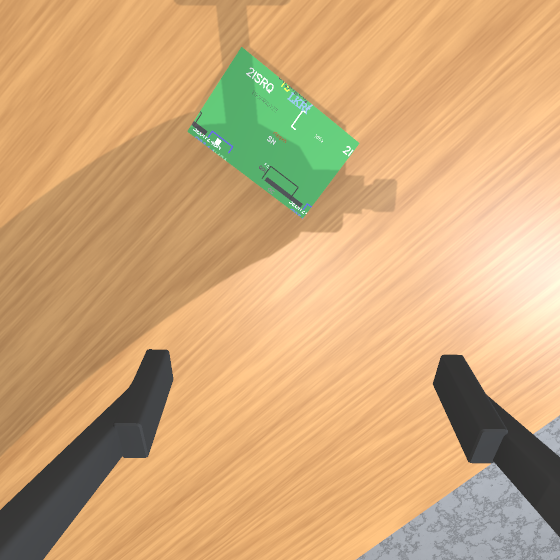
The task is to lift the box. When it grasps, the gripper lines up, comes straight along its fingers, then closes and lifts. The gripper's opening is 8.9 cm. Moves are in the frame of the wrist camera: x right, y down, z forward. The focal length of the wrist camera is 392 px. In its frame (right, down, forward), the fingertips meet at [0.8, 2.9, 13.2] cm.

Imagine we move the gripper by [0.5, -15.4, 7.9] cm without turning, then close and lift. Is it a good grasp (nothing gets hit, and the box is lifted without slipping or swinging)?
No

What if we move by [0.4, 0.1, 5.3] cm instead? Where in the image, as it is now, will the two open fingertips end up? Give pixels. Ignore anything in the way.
[210, 343] and [399, 347]

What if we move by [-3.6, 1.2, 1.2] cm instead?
[82, 390] and [326, 395]
